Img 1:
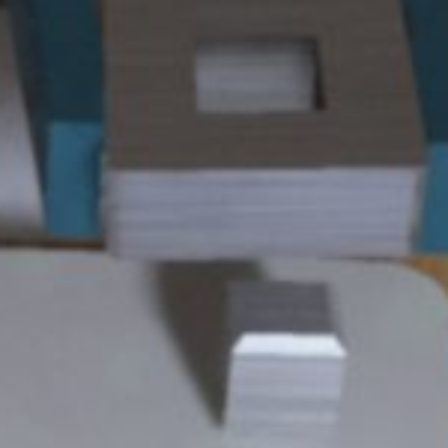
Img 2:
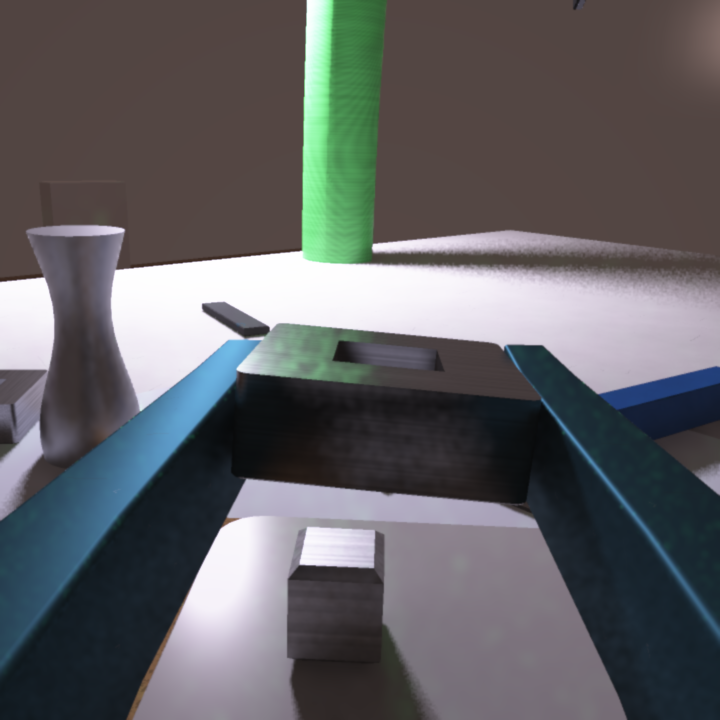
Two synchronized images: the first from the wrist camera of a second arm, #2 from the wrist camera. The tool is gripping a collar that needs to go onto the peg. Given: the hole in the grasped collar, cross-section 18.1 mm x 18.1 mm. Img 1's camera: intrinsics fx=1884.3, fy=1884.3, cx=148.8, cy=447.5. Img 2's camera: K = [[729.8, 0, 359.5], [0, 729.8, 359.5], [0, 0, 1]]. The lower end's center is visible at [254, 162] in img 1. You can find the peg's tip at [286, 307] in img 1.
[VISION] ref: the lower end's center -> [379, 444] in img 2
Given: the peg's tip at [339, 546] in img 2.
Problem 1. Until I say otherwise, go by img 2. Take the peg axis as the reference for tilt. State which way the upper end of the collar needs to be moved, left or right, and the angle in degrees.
Left, 3 degrees
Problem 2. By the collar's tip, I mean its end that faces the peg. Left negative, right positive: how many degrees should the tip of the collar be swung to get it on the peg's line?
3°
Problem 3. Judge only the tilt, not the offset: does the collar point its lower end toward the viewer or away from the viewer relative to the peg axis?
toward
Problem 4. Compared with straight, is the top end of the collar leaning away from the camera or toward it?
Away
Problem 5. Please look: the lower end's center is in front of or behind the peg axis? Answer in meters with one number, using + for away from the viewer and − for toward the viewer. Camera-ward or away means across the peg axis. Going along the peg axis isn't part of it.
-0.0050
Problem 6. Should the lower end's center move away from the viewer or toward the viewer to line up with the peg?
away
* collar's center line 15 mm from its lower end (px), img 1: [258, 79]
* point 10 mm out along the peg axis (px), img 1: [293, 256]
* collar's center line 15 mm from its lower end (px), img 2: [387, 361]
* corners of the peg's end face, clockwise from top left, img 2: [307, 527], [375, 530], [373, 567], [299, 564]
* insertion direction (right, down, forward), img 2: [-0.03, 0.96, 0.28]
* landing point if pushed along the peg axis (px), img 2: [374, 562]
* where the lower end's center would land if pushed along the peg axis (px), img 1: [241, 287]
